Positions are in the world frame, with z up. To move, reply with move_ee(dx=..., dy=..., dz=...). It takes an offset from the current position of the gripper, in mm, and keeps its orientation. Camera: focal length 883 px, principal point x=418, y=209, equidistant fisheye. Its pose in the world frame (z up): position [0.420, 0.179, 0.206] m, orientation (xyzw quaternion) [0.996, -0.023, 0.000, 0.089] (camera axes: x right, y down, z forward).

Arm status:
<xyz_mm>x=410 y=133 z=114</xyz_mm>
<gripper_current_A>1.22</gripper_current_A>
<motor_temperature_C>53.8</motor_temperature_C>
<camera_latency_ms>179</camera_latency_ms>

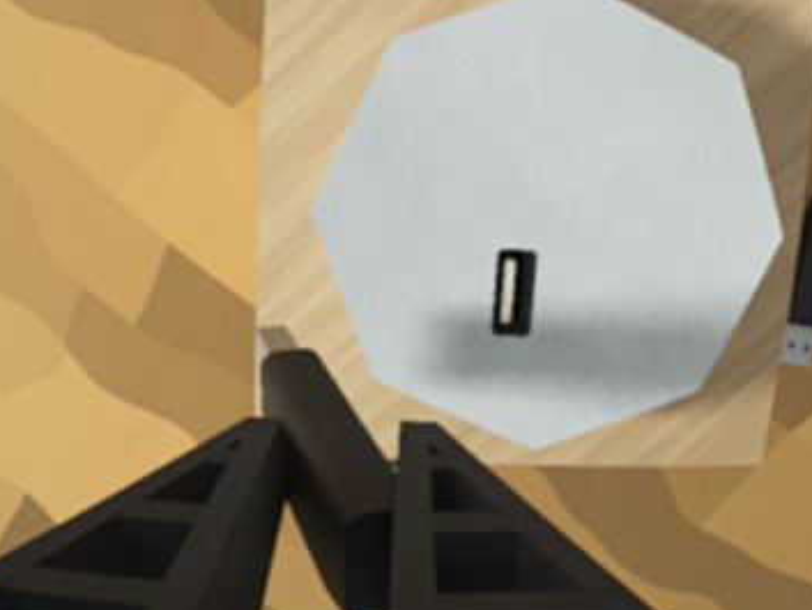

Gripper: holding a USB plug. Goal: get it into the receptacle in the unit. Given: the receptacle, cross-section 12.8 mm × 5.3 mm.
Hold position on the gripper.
move_ee(dx=0, dy=0, dz=0)

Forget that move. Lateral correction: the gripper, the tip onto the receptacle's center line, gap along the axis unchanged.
move_ee(dx=35, dy=6, dz=0)
